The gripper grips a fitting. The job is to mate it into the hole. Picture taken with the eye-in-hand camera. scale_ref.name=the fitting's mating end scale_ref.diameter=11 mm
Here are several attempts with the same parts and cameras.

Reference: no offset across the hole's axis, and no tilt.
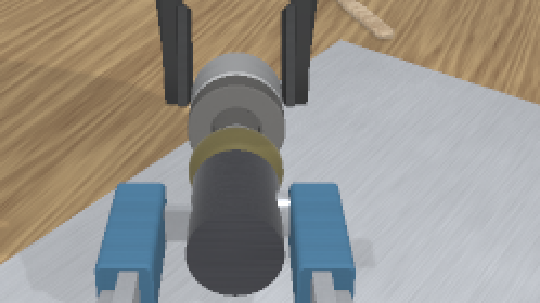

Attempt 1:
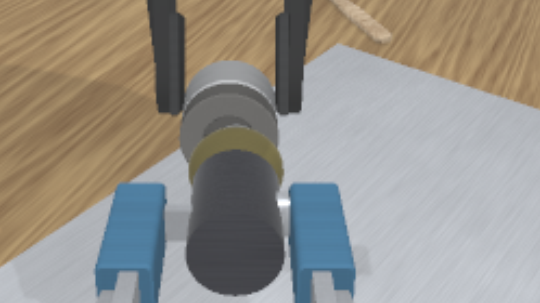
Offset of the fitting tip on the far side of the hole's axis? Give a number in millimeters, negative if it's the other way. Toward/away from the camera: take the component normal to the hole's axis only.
-1
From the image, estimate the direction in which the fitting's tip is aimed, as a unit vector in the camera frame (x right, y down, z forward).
[0.00, -0.45, 0.89]

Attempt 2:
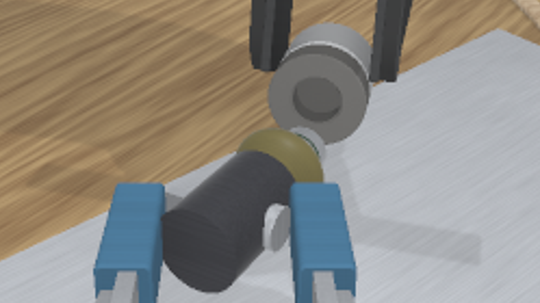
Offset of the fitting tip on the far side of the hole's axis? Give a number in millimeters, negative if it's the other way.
6
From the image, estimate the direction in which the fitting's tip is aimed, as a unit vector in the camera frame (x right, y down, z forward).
[0.51, -0.43, 0.74]

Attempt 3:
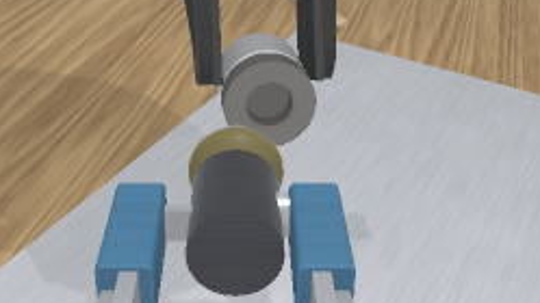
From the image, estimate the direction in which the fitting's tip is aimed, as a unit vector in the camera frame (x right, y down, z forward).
[0.00, -0.45, 0.89]

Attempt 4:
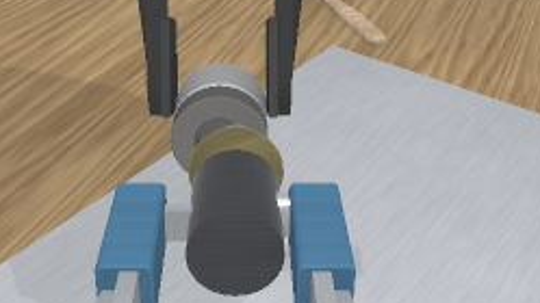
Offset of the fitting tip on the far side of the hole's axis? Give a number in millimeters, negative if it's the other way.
-3
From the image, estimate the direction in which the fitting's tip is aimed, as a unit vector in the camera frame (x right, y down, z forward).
[0.00, -0.45, 0.89]

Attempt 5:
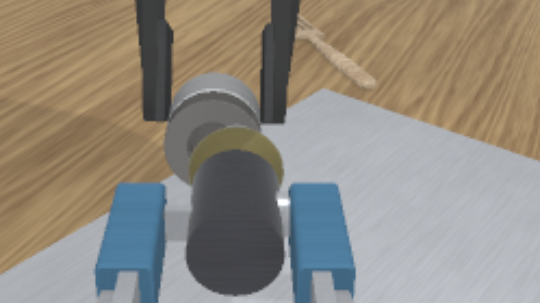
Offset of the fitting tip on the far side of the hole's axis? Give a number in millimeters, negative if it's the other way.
-3
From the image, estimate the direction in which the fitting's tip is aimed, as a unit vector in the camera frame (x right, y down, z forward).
[0.00, -0.45, 0.89]

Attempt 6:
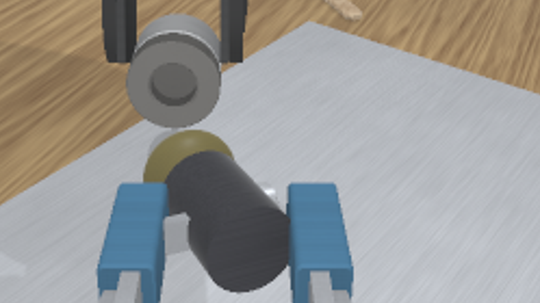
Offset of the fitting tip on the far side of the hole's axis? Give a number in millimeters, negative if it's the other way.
7
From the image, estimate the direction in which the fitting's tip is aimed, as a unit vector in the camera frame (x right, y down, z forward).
[-0.41, -0.40, 0.82]

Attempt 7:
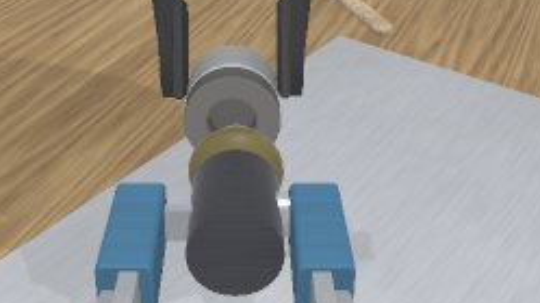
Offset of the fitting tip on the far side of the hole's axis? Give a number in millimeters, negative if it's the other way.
1
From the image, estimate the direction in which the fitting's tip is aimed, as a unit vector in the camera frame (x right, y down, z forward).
[0.00, -0.45, 0.89]
